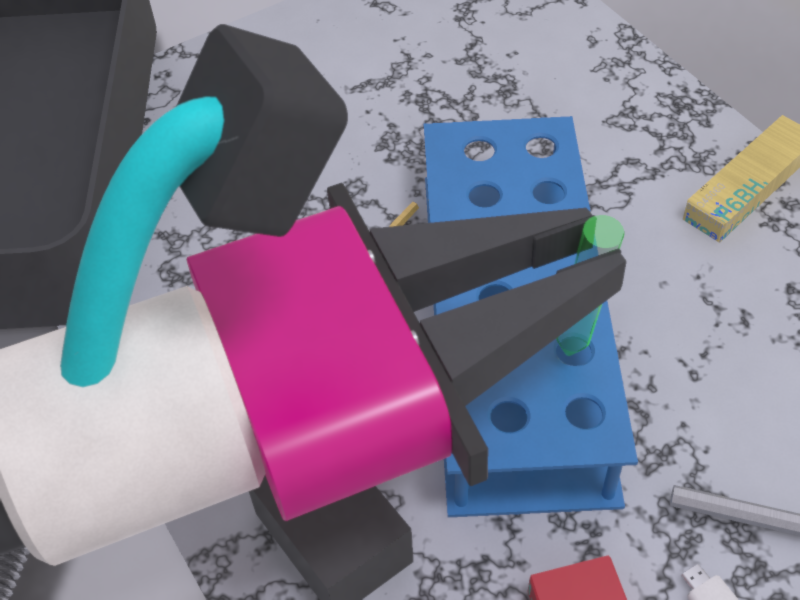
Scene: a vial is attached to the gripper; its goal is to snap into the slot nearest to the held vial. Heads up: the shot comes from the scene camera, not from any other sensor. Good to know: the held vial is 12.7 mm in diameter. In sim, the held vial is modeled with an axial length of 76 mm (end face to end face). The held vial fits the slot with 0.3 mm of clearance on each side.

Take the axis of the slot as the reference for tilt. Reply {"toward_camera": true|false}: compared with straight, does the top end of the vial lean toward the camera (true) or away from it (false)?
{"toward_camera": true}
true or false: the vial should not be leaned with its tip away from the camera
true
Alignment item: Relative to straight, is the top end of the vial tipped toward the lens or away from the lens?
The top end is tipped 4° toward the lens.
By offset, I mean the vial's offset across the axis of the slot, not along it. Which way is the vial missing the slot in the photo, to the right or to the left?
It's missing it to the left.
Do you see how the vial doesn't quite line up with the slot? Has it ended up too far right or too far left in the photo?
It's ended up too far left.
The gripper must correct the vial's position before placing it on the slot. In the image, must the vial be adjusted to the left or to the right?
To the right
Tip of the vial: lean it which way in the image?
Right
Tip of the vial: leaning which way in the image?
Left
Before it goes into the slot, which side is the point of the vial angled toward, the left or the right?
It's angled toward the left.
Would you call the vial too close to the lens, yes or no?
Yes
